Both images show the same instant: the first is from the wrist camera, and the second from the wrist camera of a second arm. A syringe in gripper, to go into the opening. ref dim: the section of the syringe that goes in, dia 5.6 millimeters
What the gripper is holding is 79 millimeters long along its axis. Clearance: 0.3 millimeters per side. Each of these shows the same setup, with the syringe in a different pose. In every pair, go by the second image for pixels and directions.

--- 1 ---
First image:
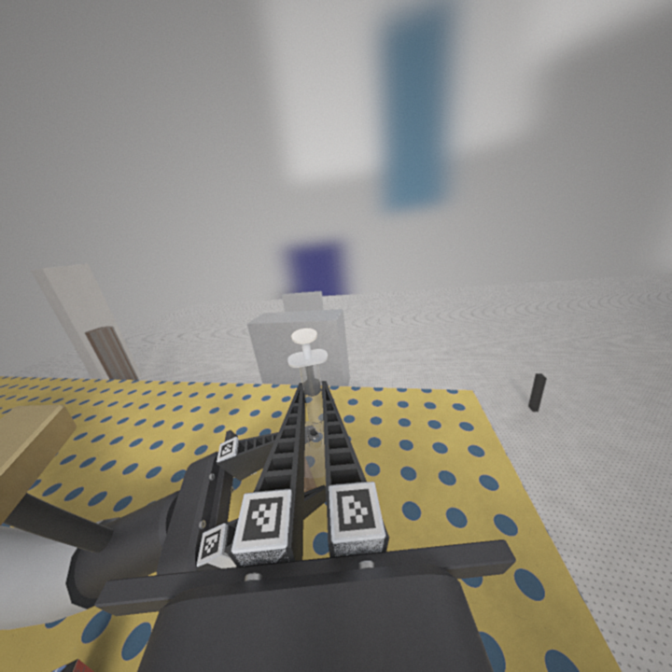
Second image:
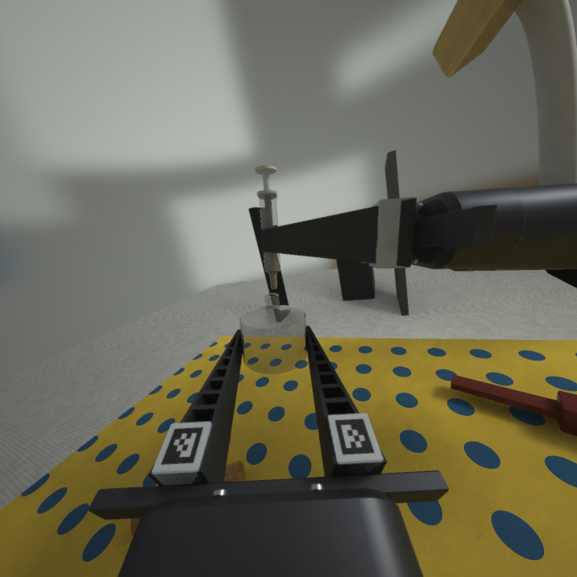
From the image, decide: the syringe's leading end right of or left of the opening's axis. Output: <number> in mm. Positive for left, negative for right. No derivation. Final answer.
-2.1
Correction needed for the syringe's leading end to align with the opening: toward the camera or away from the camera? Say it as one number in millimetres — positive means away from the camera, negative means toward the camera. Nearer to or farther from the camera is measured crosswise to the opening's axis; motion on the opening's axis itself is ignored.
-3.6
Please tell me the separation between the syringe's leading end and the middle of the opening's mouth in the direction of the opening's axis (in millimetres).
3.9

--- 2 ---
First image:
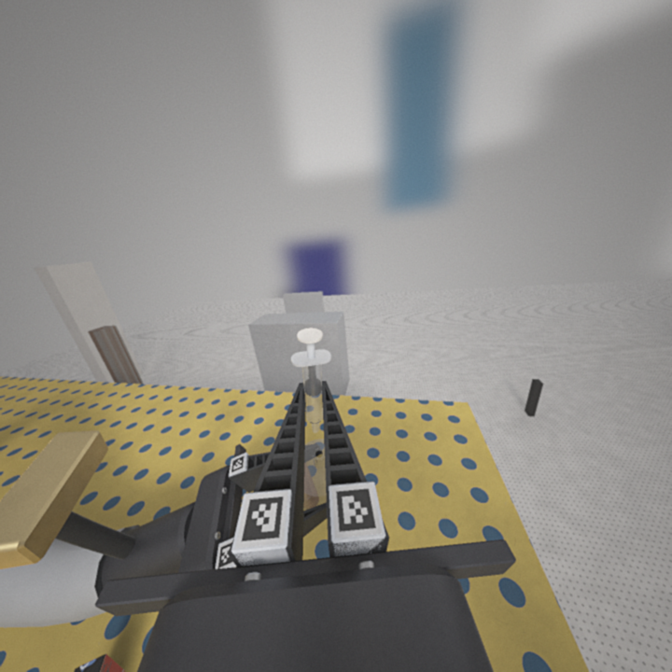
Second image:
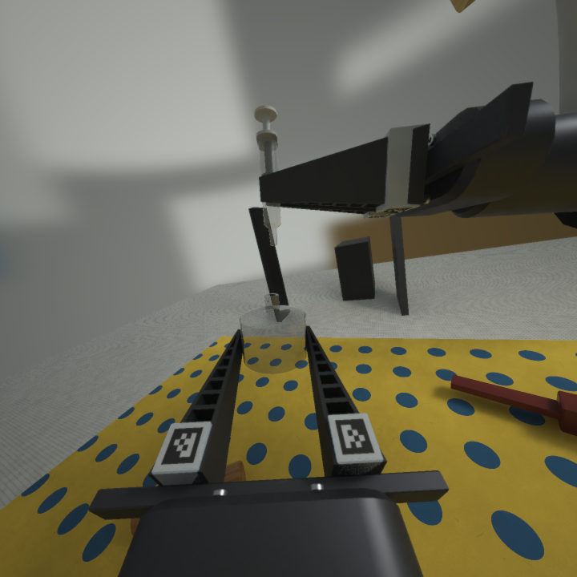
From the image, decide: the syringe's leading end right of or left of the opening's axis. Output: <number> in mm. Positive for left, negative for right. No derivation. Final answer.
-3.7
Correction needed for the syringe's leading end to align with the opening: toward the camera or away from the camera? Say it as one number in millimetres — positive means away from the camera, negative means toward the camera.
+0.9
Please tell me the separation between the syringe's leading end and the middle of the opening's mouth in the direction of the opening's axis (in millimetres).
35.0

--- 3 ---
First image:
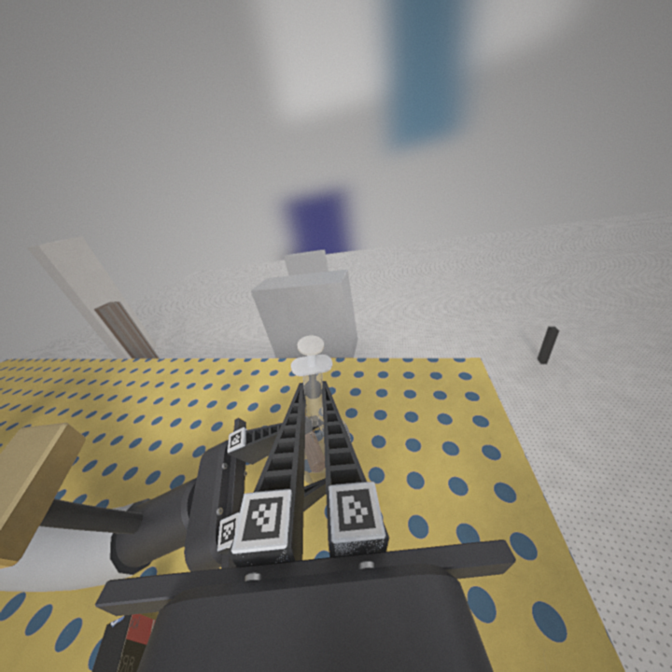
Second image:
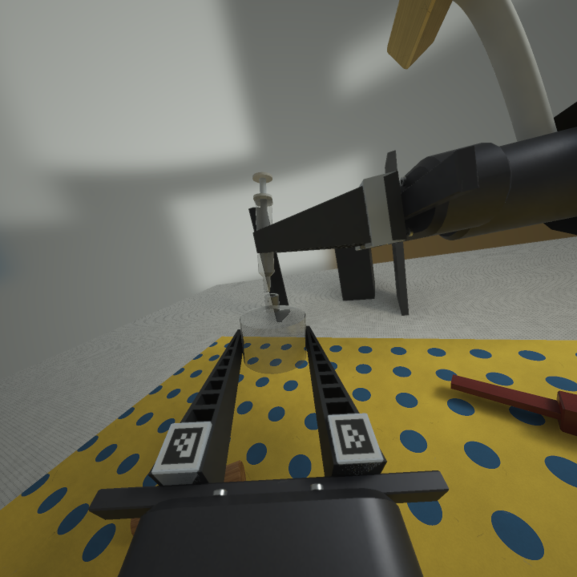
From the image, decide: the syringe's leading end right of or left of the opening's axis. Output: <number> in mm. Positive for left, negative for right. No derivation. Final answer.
+3.1
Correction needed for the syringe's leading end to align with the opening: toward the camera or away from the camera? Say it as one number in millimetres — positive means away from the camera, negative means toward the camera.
-0.6
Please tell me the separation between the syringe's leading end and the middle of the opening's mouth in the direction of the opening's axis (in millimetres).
2.5

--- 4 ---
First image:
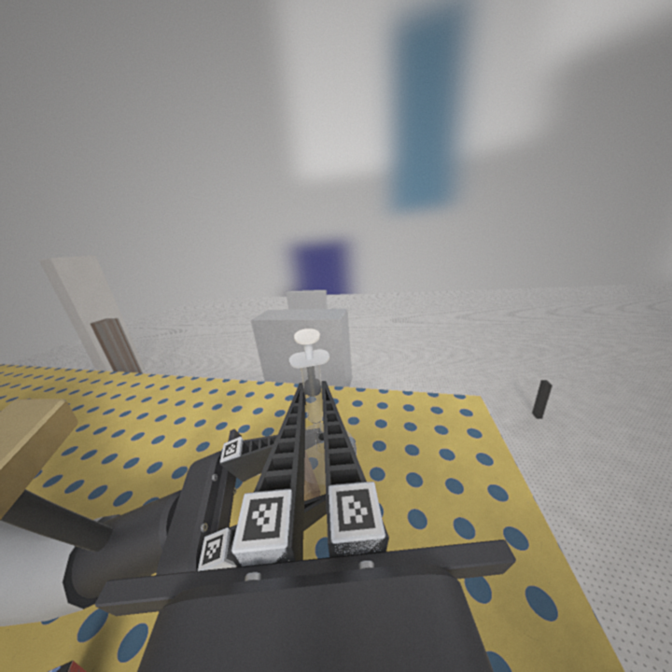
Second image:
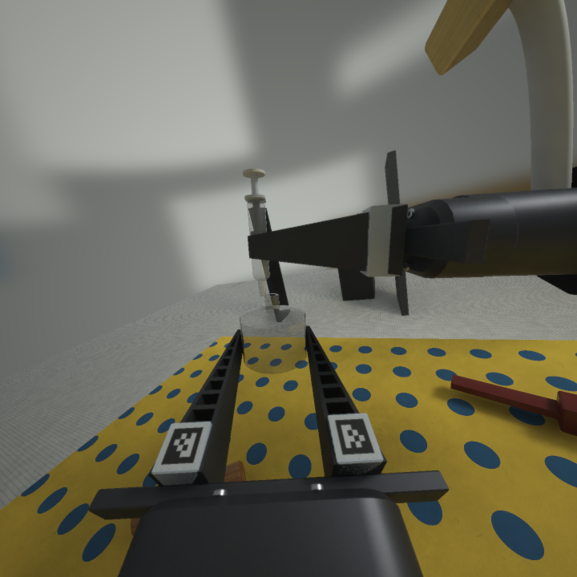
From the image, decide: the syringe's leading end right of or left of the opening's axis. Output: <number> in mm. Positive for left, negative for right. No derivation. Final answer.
+6.3
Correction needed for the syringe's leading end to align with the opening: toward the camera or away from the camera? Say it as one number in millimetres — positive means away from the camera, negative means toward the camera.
+2.2
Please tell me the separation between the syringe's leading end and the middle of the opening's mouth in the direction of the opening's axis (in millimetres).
0.4
